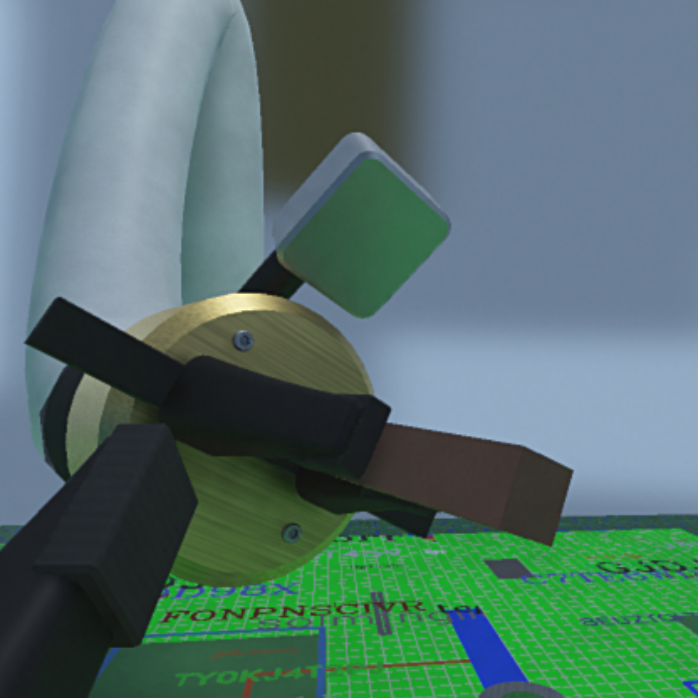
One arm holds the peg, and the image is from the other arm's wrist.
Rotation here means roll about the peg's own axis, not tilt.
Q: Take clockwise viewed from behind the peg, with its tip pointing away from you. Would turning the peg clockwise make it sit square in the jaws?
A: No
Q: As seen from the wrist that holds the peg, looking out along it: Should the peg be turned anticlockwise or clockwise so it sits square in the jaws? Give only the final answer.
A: Anticlockwise
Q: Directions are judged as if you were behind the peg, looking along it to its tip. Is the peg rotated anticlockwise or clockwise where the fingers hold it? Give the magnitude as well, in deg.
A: Clockwise, 7°
